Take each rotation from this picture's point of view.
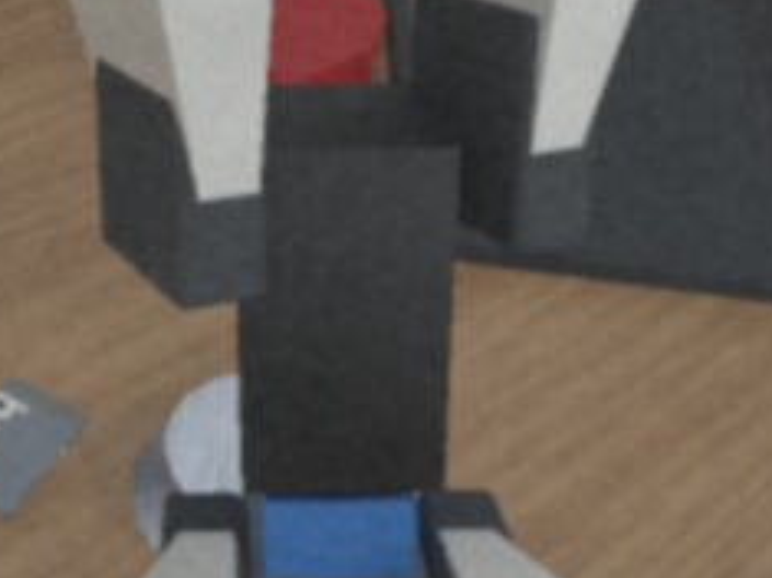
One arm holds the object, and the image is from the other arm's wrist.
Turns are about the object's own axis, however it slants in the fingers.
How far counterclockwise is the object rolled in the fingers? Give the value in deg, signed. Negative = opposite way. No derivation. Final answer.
-24
